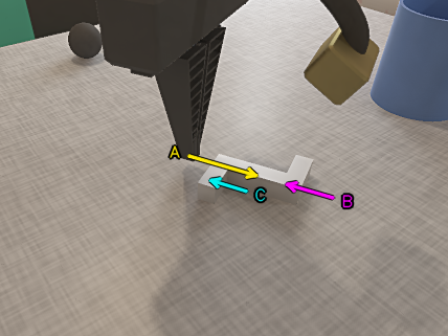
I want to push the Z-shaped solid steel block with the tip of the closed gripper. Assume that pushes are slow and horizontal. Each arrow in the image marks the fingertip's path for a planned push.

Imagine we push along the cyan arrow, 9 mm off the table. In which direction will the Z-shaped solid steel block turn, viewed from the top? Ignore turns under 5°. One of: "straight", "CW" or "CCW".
CW

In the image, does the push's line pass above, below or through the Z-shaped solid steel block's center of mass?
Below it

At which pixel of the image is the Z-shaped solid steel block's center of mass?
[256, 178]

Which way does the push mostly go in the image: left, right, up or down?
left

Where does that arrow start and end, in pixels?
From [246, 191] to [211, 180]
